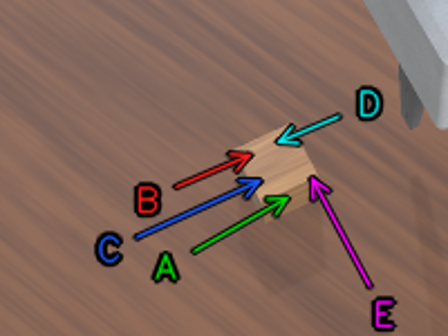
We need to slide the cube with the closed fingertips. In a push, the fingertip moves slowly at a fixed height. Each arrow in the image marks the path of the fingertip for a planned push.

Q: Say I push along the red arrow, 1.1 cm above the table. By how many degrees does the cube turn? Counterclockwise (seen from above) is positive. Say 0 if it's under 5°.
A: -16

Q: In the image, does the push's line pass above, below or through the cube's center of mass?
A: Above it

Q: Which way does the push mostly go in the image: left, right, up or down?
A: right

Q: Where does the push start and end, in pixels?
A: From (175, 186) to (249, 155)
